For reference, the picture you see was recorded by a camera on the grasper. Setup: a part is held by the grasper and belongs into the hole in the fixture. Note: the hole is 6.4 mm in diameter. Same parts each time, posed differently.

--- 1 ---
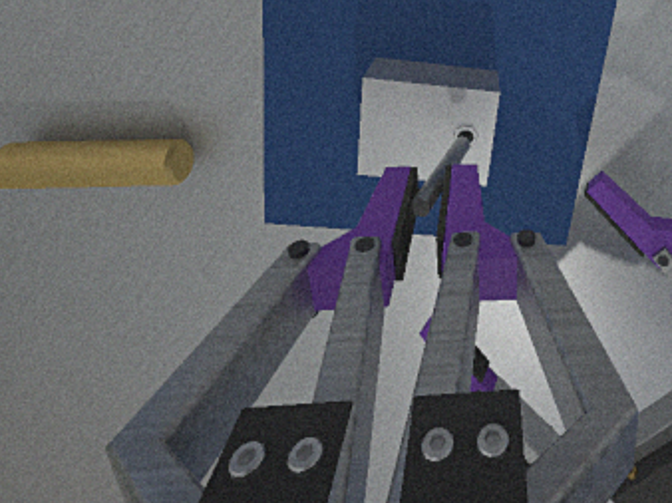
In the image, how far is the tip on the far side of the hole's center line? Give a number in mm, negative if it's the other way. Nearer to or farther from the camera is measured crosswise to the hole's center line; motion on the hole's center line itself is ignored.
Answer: -2.8
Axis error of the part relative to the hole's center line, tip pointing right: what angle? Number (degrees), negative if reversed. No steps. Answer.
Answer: +16
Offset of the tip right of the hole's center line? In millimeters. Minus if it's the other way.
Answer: -0.9
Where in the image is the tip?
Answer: [462, 144]
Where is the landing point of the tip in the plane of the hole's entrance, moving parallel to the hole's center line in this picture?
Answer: [463, 130]

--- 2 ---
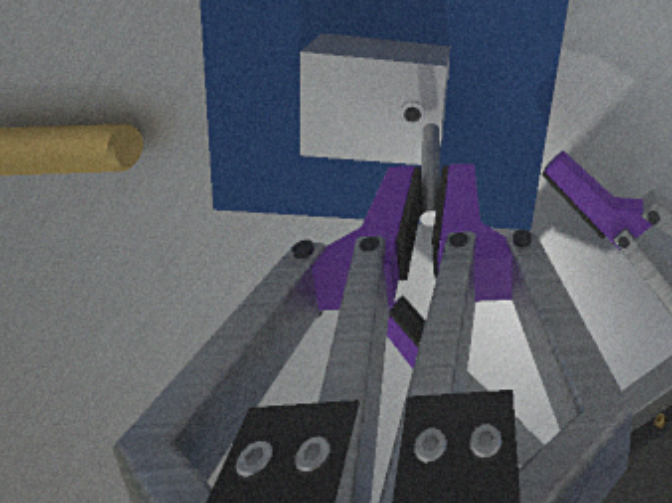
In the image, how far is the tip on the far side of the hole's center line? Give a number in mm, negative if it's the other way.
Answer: +1.3
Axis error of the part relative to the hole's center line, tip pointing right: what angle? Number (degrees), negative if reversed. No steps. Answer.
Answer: -8
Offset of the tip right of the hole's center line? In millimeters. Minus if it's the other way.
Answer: +7.8
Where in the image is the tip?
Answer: [430, 129]
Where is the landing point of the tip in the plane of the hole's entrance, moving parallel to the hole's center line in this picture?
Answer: [432, 122]

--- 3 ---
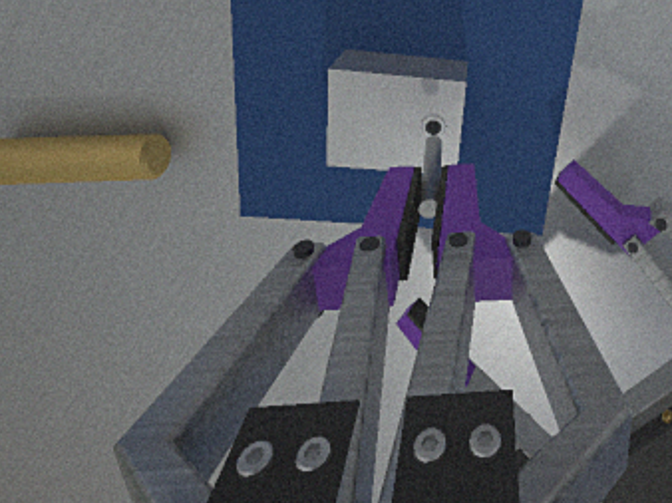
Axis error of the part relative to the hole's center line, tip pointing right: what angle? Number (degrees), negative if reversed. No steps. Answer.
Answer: -4
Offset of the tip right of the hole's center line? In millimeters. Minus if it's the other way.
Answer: +1.2
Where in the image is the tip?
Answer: [433, 143]
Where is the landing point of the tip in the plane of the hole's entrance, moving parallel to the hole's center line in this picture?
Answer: [436, 127]

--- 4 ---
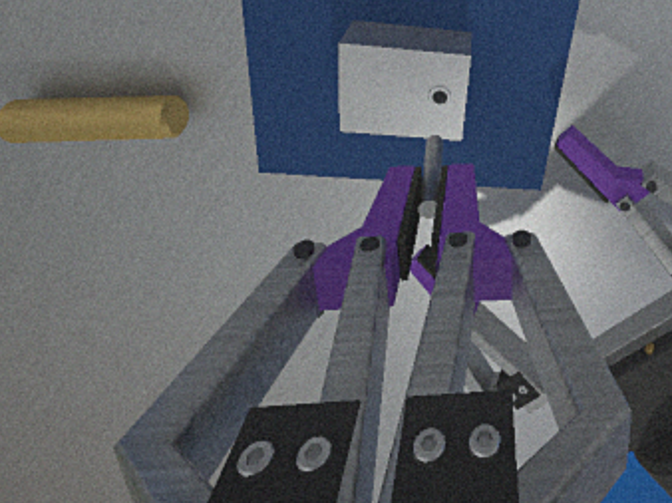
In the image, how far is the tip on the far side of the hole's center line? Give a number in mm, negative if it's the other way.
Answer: +3.7
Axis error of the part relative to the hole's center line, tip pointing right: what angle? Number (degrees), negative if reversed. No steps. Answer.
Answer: -2
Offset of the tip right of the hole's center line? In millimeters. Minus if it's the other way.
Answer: +0.6
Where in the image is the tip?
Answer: [434, 142]
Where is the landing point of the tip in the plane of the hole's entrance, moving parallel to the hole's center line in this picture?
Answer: [440, 105]

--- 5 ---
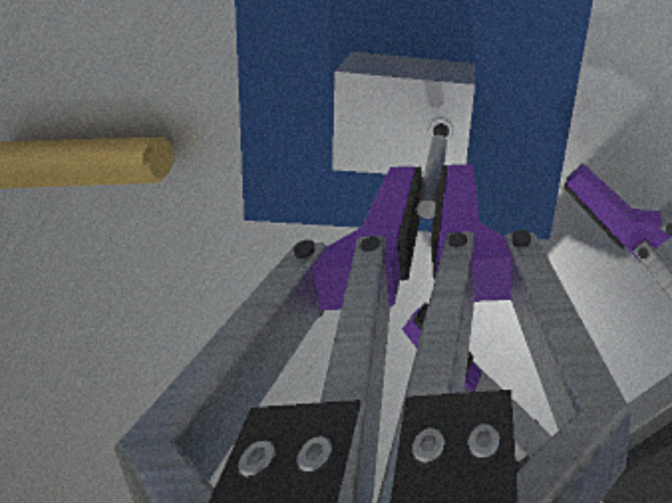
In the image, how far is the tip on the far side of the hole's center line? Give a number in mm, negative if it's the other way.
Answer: 0.0
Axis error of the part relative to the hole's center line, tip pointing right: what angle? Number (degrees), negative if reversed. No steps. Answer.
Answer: 0
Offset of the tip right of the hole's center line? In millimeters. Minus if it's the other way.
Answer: 0.0
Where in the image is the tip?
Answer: [439, 142]
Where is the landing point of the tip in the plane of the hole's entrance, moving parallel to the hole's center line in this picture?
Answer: [441, 131]

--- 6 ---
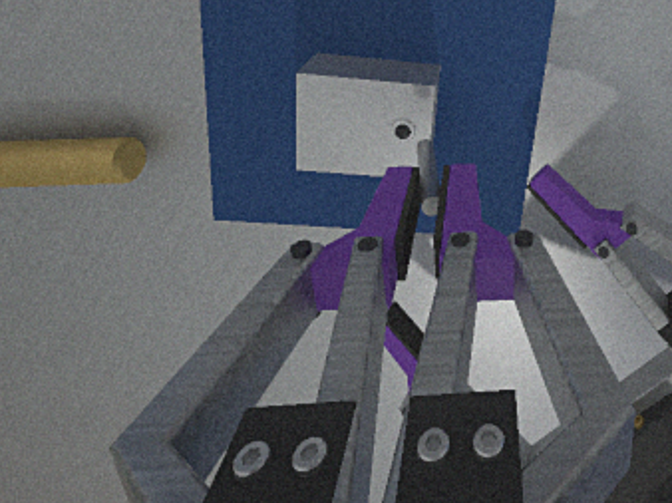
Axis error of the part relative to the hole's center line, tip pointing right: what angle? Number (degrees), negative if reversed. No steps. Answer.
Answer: -8
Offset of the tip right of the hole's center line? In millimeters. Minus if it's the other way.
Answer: +9.4
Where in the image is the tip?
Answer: [425, 146]
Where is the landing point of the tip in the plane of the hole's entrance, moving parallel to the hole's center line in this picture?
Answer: [428, 131]

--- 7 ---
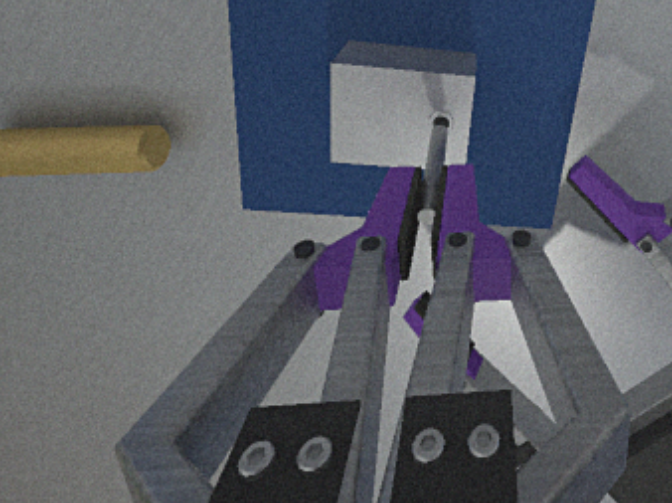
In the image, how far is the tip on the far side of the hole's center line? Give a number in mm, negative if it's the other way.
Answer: 0.0
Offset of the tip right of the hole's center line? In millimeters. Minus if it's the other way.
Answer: 0.0
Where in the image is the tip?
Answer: [439, 132]
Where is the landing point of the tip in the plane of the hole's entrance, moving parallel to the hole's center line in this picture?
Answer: [441, 123]

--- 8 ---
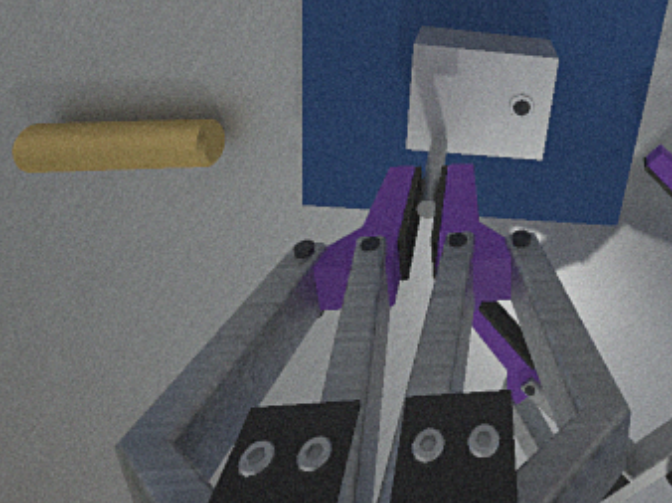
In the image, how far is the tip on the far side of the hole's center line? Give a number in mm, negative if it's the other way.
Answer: +13.2
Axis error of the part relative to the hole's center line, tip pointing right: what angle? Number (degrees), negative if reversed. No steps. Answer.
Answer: 0
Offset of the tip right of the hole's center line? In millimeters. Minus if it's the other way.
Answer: -29.9
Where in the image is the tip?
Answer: [439, 142]
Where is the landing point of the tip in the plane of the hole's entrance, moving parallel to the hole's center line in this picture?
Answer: [439, 141]
